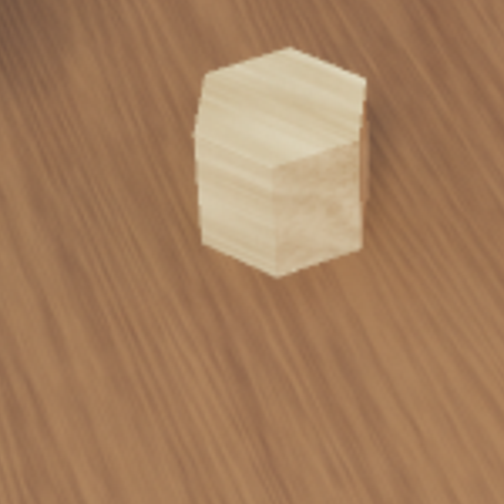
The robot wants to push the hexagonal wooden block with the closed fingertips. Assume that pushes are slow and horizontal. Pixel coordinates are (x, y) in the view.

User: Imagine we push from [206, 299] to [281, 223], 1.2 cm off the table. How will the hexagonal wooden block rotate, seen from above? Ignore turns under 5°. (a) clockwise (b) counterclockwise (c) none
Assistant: b
